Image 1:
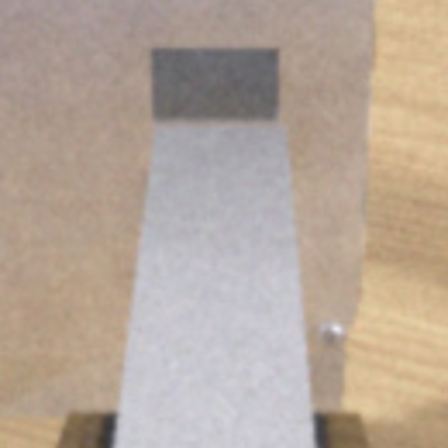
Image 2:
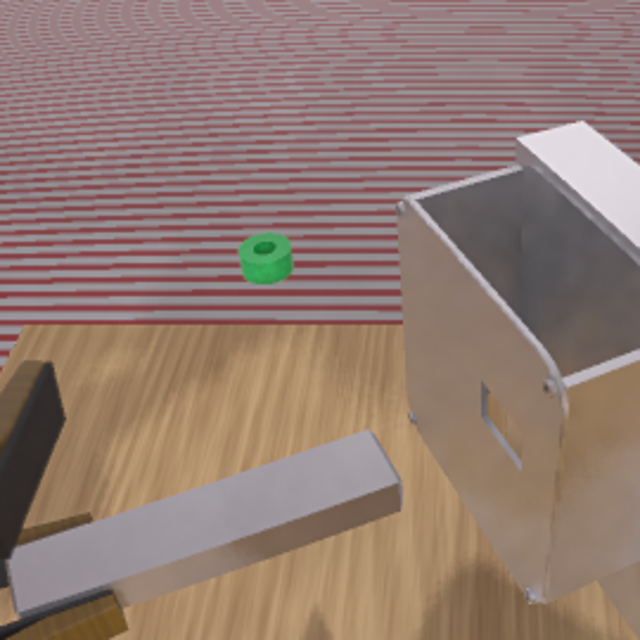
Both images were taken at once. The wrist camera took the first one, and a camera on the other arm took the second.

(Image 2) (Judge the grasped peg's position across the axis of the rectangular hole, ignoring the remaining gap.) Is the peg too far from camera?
No
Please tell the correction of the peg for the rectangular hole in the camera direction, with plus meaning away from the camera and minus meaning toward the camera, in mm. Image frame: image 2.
+1.0 mm
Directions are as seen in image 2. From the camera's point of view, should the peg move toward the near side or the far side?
Toward the far side.
